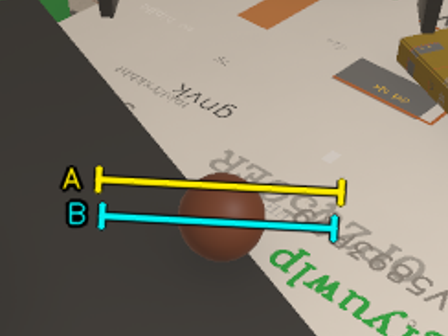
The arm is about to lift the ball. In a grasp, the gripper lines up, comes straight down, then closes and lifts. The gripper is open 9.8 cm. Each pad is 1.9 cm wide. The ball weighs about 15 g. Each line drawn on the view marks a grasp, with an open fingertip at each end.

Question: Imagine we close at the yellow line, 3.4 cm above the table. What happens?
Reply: It slips out of the fingers as they lift.
